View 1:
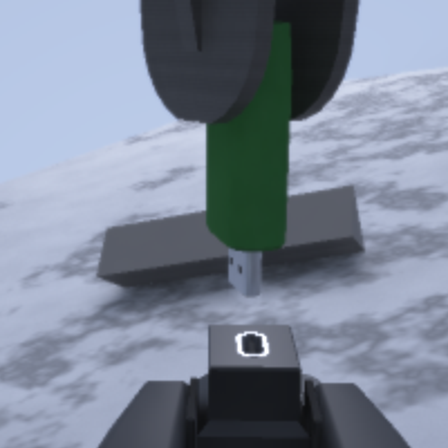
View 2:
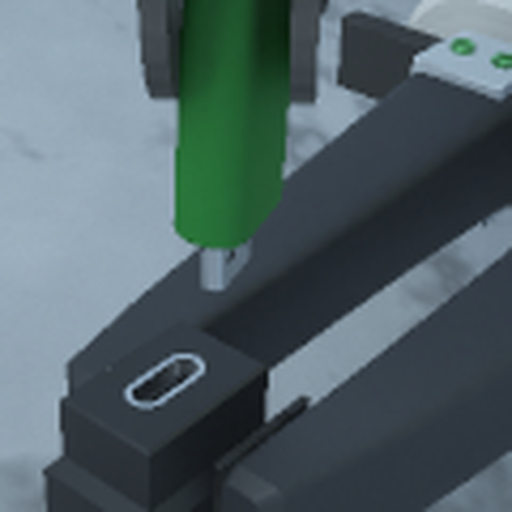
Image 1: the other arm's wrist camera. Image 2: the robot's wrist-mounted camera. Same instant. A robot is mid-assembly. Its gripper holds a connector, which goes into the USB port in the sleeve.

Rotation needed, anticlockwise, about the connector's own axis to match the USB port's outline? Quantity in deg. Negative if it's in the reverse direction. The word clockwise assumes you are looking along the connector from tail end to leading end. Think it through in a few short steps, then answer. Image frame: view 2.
Across its leading end, its midline runs from [214, 269] to [236, 275]
Matched to the USB port, that would run from [216, 268] to [234, 277]
So it's rolled about 17° anticlockwise
Answer: -17
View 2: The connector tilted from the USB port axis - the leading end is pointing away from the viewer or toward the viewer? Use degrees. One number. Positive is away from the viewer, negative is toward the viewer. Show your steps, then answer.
Leading end at [225, 272]
20 mm back along its center line: [235, 98]
If it were straight, that would be at [229, 100]
The difference has a component of 2.1 px away from the viewer
At about 4.65 px/mm, that's 2.1 / 4.65 = 0.5 mm
Its tail end leans asin(0.5 / 20) = 1° that way, so its leading end points toward the viewer
Answer: -1
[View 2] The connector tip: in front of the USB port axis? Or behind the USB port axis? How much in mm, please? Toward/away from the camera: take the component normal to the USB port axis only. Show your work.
View 2: leading end at [225, 272], USB port at [165, 380]
View 1: leading end at [244, 287], USB port at [252, 344]
Let g be the gap along the axis, d the offset away from view 2's camera, and s the offset to the right in view 2
s ≈ 6.2 mm
In view 2 it looks 11.1 mm out along the axis: 0.77 g + 0.63 d - 0.02 s = 11.1
In view 1 it looks 7.6 mm out along the axis: 0.94 g - 0.24 d - 0.24 s = 7.6
Solving: g = 10.8 mm, d = 4.6 mm
Answer: 4.6 mm behind
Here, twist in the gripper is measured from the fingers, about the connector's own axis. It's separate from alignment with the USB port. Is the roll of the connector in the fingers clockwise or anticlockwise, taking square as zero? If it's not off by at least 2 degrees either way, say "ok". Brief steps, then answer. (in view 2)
Across its leading end, its midline runs from [214, 269] to [236, 275]
Square in the fingers, that would run from [213, 271] to [237, 273]
So it's rolled about 20° clockwise
Answer: clockwise
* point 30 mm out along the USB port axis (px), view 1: [258, 134]
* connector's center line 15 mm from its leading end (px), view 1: [246, 176]
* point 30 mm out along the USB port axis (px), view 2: [163, 129]
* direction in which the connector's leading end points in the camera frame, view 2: [-0.06, 0.86, 0.50]
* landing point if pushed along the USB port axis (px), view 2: [223, 354]
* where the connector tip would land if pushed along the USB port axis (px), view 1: [242, 362]
